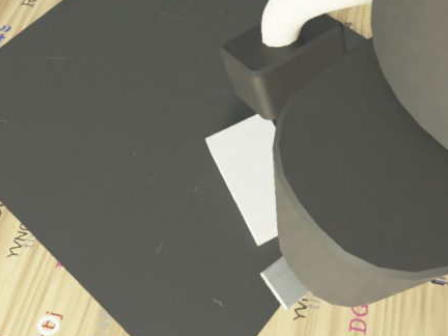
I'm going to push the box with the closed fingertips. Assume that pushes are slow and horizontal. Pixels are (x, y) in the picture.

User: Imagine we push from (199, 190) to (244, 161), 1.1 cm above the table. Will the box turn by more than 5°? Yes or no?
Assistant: Yes
